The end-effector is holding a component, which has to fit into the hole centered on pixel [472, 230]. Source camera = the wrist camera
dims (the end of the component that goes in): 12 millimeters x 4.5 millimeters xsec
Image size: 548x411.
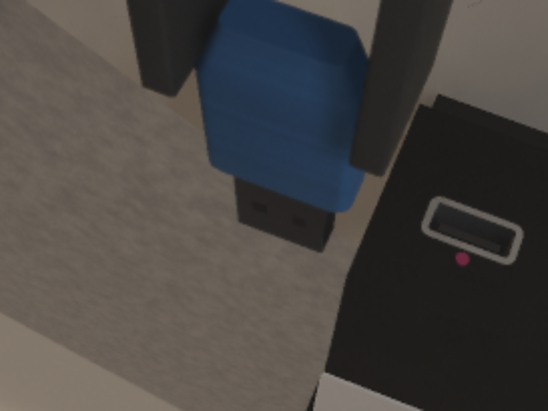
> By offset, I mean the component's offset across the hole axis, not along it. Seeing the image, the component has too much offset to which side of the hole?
The left
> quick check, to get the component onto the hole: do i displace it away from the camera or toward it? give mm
away from the camera, 13 mm
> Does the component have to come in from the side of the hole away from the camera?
No
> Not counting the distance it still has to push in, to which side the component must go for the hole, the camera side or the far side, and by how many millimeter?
To the far side, 13 mm.
